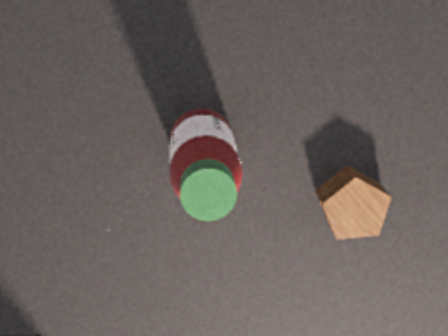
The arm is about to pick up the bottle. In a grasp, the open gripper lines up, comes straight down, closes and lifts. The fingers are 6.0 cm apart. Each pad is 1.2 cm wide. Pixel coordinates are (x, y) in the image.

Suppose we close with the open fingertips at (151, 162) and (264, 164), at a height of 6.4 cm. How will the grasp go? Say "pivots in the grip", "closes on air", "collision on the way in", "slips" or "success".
success
